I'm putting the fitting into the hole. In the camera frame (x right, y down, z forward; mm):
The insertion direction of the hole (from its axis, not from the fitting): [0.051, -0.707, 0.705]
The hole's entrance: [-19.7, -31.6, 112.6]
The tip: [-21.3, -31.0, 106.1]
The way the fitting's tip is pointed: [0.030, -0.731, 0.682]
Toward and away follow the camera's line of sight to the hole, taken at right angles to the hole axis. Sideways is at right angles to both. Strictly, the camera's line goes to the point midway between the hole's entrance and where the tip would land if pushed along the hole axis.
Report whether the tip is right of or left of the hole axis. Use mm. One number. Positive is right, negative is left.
-3.0
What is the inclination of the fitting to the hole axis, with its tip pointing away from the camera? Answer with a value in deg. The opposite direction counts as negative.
-1
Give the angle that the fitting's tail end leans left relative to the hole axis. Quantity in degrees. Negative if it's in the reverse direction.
-2
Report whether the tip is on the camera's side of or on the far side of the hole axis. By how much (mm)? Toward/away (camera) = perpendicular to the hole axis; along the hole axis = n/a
Camera's side, 3.2 mm
